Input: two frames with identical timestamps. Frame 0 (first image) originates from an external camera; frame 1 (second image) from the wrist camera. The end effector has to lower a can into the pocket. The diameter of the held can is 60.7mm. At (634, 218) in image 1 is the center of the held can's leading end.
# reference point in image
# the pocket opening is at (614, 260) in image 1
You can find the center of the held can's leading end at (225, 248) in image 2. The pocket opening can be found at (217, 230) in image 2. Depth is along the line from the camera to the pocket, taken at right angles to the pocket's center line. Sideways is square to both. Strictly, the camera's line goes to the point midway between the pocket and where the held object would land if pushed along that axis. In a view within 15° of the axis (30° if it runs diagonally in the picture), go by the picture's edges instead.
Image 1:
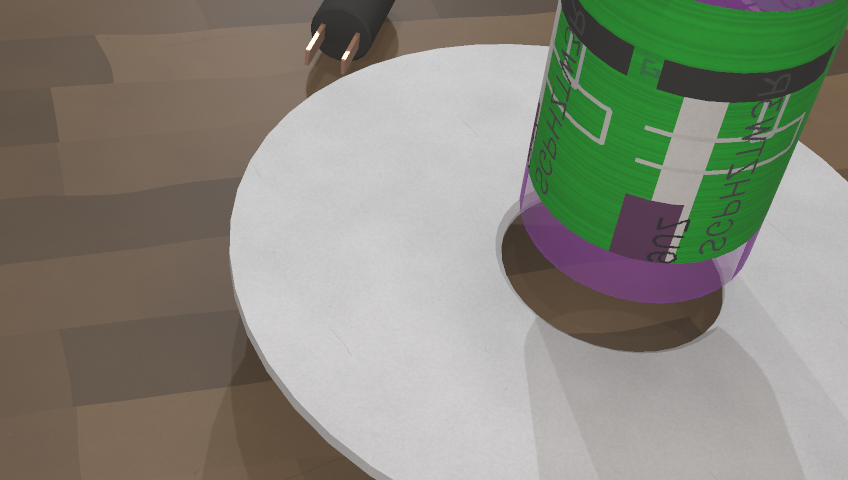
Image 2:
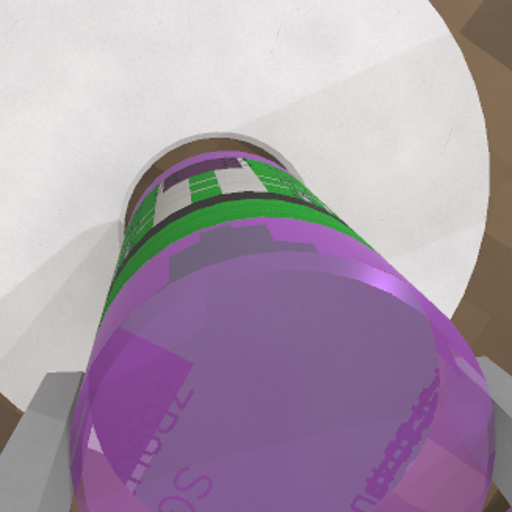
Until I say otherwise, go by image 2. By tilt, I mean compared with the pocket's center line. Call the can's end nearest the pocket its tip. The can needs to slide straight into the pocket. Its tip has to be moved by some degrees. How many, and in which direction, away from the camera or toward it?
3 degrees, toward the camera.
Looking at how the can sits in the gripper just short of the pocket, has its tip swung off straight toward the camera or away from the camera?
Its tip has swung 3° away from the camera.
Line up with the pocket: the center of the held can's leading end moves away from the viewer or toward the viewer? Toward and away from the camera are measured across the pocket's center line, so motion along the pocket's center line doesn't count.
Toward
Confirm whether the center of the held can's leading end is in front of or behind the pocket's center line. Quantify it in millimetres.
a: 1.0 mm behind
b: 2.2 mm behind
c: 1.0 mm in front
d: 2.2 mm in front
a
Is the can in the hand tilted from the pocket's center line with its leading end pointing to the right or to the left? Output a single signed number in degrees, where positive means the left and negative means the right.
-4
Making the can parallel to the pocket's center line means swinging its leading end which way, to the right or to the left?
Left
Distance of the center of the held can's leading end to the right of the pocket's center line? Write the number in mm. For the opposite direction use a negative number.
-0.8
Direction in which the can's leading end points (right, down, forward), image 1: [-0.08, 0.67, 0.73]
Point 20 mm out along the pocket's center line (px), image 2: (227, 247)
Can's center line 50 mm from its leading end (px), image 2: (241, 307)
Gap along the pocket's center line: 16.7 mm
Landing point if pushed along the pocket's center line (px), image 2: (217, 234)
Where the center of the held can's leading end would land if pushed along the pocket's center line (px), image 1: (618, 263)
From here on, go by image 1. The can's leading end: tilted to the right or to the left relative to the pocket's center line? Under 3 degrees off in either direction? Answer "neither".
neither
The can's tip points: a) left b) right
b
